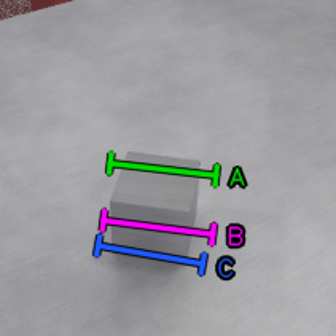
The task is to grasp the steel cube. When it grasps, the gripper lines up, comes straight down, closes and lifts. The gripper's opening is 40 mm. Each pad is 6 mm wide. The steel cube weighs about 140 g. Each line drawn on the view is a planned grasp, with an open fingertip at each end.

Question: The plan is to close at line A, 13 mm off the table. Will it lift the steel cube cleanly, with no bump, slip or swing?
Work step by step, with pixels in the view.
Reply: Open fingertips: (110, 163) and (216, 175)
Way in: clear.
Between the pads: nothing. They close 4 mm to the side of it.
Answer: No.
